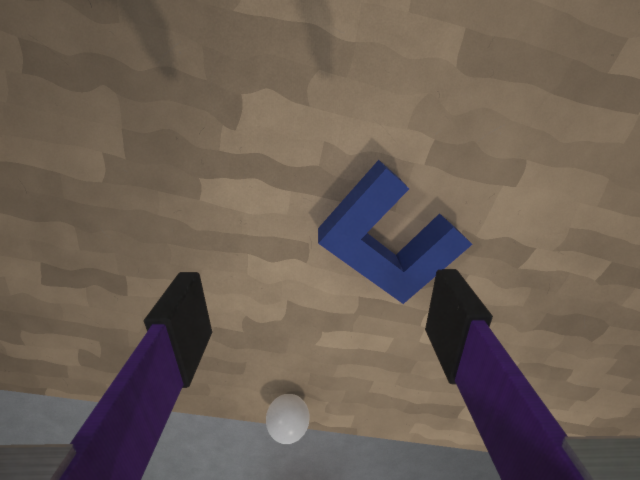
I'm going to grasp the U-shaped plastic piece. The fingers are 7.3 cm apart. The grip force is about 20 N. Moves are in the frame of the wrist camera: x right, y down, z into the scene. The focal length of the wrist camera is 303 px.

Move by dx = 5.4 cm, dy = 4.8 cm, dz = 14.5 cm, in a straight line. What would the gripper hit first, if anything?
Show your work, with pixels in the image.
Path of the gripper's tip: (318, 302) to (386, 325)
Height above the table: 13.1 cm to 2.4 cm
Nothing is in the way.
Answer: Nothing
